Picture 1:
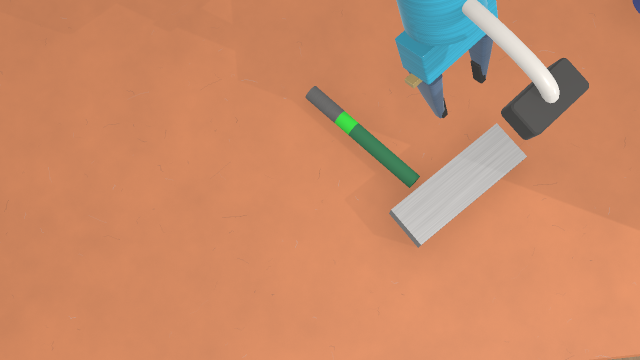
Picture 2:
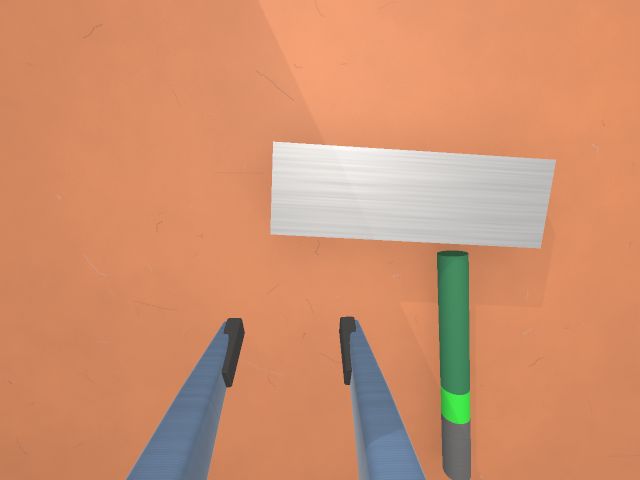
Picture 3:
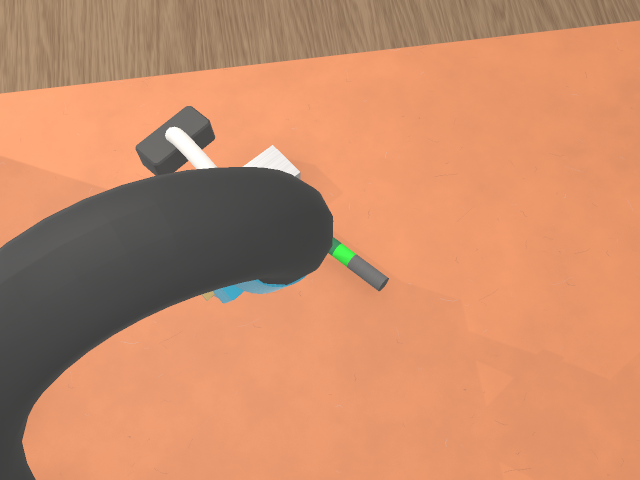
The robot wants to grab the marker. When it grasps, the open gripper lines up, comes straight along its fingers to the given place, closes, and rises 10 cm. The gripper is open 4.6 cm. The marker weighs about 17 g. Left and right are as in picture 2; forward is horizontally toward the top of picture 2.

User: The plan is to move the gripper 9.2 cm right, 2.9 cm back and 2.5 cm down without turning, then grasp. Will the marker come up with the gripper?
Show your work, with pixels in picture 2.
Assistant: Open fingertips: (411, 350) and (487, 349)
Their height above the table: 0.6 cm
Way in: clear.
The fingers overlap it by 1.3 cm from their tips.
Width at the pads: 1.6 cm
Once gripped, the pads press on it about 5° from head-on.
Weight: about 17 g
Center of mass: (454, 369)
The pads can hold that.
Answer: Yes.
